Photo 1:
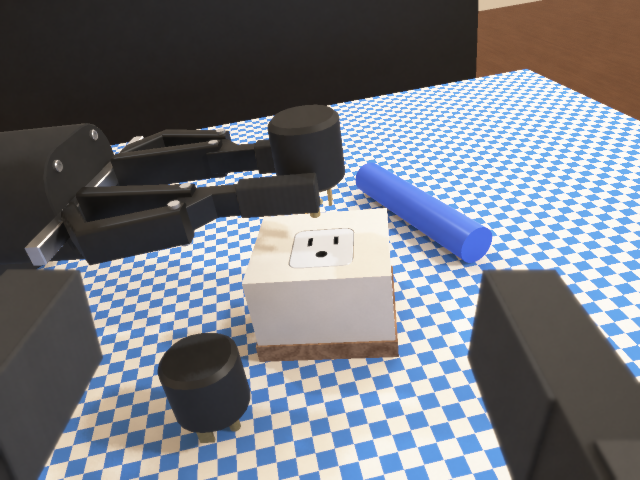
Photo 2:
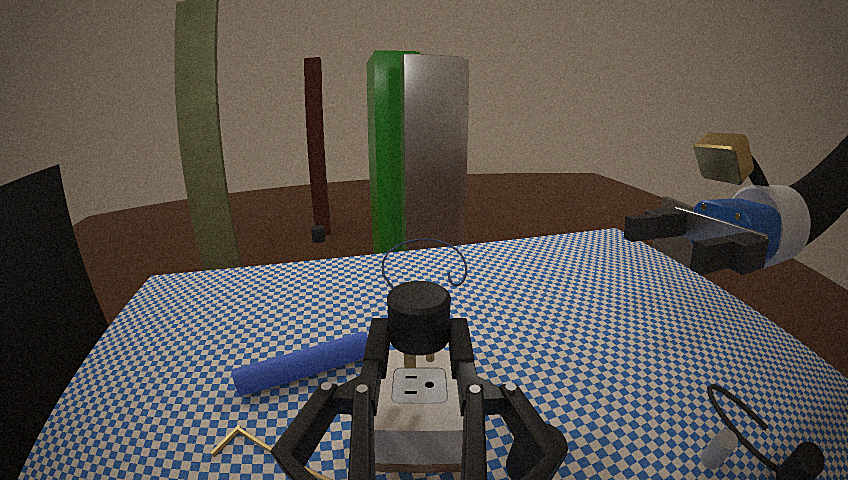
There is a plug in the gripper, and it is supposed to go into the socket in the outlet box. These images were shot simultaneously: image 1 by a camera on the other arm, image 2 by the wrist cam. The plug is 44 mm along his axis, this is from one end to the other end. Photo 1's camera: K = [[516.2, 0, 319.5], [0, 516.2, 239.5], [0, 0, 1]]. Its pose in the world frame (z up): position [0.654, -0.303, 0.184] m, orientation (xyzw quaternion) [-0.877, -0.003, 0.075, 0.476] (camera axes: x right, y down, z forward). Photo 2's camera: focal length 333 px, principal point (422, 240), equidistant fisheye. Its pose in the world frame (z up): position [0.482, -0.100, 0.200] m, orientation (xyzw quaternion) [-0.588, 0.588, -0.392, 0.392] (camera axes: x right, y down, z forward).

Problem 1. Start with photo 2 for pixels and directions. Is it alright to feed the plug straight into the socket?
Yes. It's lined up and straight, so slide it straight in.
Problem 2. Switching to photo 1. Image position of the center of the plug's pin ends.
(316, 209)
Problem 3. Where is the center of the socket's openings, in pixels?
(322, 247)
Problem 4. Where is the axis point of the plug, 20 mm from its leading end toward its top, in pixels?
(310, 169)
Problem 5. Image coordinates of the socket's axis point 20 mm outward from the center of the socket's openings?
(316, 211)
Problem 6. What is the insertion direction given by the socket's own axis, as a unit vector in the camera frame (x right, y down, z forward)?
[0.13, 0.83, 0.54]
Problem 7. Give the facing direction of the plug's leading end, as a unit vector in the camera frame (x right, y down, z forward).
[0.13, 0.84, 0.53]
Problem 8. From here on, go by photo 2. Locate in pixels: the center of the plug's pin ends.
(419, 359)
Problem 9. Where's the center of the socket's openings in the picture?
(419, 384)
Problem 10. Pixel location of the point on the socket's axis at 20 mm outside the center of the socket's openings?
(419, 361)
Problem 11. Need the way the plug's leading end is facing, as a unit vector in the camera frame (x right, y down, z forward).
[0.01, 0.92, 0.39]
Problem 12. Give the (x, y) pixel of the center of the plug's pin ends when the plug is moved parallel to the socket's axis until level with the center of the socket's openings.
(419, 384)
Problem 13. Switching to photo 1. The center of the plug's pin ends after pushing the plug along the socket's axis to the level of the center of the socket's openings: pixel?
(322, 247)
